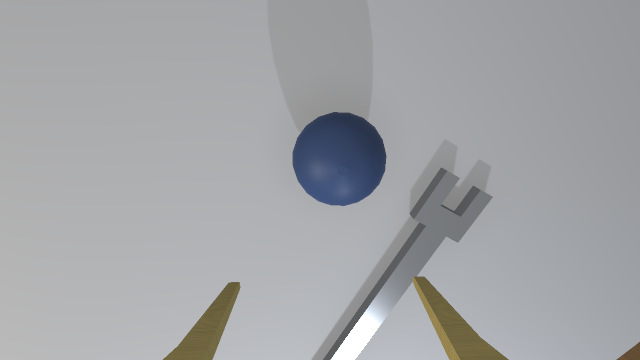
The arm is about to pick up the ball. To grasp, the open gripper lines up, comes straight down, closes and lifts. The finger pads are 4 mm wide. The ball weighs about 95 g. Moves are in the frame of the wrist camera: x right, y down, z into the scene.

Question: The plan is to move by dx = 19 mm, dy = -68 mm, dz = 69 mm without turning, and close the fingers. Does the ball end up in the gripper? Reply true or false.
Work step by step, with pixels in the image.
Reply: Open fingertips: (290, 161) and (407, 157)
Their height above the table: 25 mm
Way in: clear.
The fingers overlap it by 42 mm from their tips.
Width at the pads: 66 mm
Once gripped, the pads press on it head-on.
Weight: about 95 g
Center of mass: (338, 159), 2 mm horizontally from the middle of where it's gripped
The pads can hold that.
Answer: true

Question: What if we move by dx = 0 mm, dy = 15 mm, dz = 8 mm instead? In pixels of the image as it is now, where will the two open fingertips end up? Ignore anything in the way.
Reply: (244, 307) and (408, 302)

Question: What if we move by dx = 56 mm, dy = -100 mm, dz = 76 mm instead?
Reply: (339, 121) and (453, 117)

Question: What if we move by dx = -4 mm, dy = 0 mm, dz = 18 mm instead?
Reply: (241, 273) and (395, 268)

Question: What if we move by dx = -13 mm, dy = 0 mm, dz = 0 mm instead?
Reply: (214, 284) and (387, 279)

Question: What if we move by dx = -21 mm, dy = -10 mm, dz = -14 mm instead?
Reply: (185, 274) and (377, 268)

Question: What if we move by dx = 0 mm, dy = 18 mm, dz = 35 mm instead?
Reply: (254, 292) and (394, 287)

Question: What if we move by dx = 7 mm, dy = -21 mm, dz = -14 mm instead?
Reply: (245, 250) and (437, 244)
